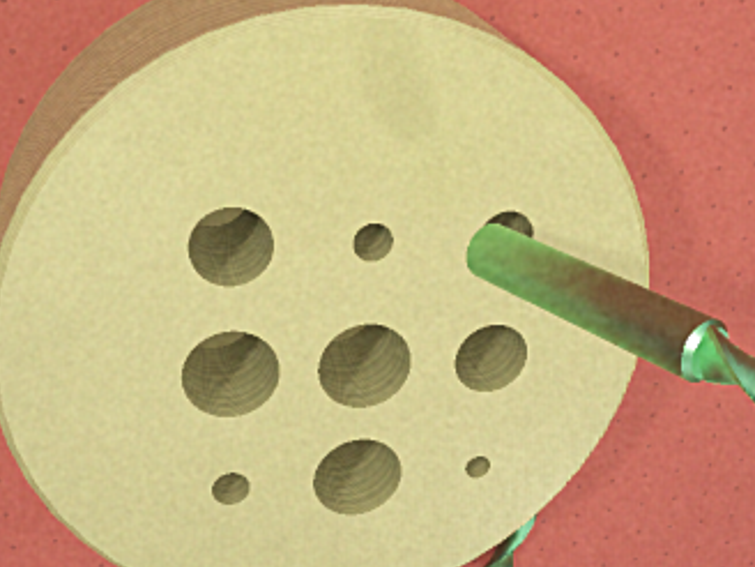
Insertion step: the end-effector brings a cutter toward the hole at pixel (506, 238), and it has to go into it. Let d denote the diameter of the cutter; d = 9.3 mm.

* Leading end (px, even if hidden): (484, 248)
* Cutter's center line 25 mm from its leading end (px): (589, 297)
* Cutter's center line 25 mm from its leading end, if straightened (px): (537, 316)
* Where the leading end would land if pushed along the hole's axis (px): (461, 218)

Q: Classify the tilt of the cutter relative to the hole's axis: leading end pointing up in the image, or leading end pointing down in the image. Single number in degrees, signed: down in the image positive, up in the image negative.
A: +2.4

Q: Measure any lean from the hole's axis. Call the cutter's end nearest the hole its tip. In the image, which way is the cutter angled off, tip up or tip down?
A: Tip down

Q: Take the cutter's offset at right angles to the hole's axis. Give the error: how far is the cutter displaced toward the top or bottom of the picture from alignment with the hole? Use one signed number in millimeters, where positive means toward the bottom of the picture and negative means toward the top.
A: -4.6 mm

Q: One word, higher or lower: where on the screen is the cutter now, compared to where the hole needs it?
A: higher

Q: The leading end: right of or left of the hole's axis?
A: Left

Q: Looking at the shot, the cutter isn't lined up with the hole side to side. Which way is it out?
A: Left

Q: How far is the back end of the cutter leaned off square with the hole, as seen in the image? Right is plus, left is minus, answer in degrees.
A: 20.9°

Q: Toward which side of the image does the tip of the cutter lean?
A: Left
